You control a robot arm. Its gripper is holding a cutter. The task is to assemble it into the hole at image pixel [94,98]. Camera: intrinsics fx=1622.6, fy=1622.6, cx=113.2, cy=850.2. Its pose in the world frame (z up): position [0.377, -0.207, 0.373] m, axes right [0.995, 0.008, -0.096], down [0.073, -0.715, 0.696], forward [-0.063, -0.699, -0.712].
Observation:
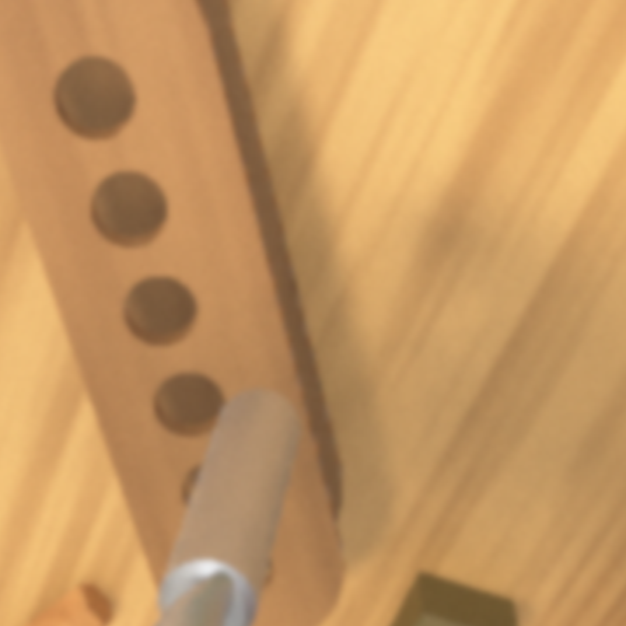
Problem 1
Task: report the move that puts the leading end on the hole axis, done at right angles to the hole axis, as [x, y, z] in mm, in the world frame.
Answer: [-22.5, 16.8, 0.0]
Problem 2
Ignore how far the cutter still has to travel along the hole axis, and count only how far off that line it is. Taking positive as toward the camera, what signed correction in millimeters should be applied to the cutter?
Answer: +14.0 mm
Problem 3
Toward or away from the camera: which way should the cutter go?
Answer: Toward the camera
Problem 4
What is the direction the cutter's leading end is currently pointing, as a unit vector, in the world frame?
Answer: [0.10, -0.10, -0.99]
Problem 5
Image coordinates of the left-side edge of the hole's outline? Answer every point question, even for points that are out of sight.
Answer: [54, 91]
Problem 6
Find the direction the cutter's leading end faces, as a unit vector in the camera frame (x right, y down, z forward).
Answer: [0.19, -0.61, 0.77]
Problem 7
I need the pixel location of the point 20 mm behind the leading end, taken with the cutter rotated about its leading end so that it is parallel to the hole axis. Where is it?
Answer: [253, 528]
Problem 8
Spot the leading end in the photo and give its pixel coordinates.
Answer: [259, 425]
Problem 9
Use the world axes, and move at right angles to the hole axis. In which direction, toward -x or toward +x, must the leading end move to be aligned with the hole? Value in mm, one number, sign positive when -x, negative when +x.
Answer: 22.5
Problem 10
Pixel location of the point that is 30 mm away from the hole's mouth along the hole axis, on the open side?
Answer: [65, 201]
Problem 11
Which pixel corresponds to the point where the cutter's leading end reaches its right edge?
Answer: [292, 432]
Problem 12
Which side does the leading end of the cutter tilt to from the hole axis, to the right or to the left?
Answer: right
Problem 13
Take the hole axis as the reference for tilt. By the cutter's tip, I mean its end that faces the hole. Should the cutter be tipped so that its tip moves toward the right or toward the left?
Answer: Its tip should move toward the left.
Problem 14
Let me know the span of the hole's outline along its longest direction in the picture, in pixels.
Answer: 86
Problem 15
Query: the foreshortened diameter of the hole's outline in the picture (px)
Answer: 80
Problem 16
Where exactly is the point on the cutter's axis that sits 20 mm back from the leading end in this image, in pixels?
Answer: [235, 509]
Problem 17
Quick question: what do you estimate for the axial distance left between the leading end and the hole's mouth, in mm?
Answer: 45.1
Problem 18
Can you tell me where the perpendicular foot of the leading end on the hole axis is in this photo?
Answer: [48, 262]
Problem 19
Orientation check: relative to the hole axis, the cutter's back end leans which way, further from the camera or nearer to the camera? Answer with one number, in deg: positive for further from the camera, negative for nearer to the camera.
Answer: -4.9
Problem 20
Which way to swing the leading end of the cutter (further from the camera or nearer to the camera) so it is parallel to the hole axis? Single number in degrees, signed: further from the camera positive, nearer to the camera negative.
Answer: -4.9
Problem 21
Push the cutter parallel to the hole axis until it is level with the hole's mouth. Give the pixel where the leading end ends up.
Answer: [271, 244]
